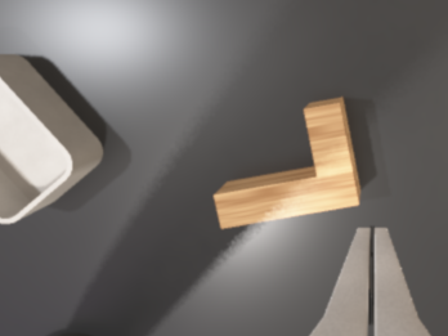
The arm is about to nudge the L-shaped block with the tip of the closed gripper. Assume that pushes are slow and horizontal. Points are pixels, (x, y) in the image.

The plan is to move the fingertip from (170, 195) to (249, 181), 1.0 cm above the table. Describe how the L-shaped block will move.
It slides along with almost no turn.
